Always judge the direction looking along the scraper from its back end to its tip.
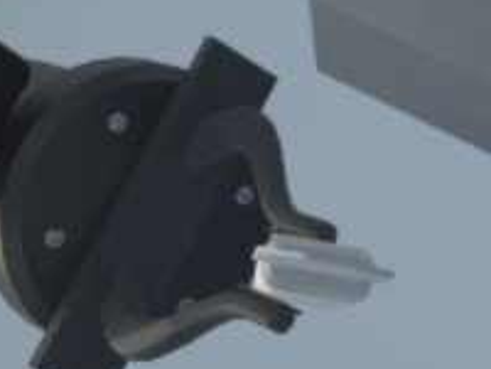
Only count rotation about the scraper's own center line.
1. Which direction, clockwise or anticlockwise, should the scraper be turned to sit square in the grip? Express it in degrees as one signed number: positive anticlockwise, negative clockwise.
16
